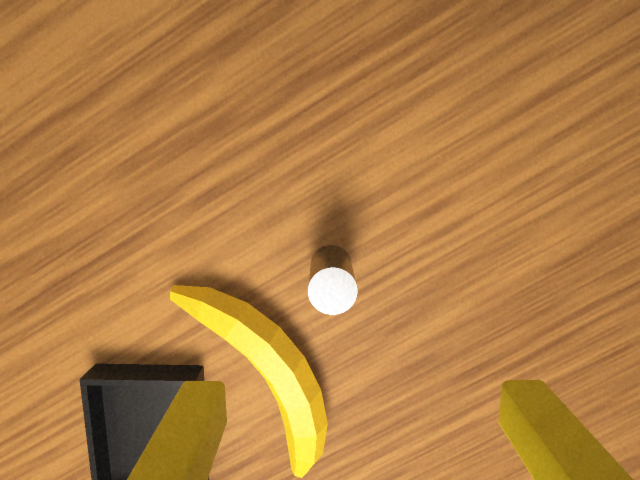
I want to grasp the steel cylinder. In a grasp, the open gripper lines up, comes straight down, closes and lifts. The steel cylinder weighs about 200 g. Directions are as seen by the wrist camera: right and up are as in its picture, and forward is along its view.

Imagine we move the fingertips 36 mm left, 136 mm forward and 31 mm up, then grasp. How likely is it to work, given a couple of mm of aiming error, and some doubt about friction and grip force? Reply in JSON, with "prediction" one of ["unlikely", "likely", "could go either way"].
{"prediction": "unlikely"}

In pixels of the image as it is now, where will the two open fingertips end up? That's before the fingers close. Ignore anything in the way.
(213, 260) and (339, 260)

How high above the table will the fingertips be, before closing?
24 mm

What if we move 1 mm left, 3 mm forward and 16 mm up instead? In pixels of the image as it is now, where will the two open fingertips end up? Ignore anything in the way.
(223, 339) and (491, 338)

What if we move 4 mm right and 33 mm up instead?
(241, 278) and (515, 277)

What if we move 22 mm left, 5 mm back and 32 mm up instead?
(134, 285) and (418, 283)

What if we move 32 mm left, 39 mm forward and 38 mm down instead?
(157, 471) and (362, 471)

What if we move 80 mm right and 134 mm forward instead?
(416, 315) and (542, 315)

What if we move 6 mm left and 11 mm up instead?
(203, 361) and (477, 360)

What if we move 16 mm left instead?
(166, 404) and (440, 403)
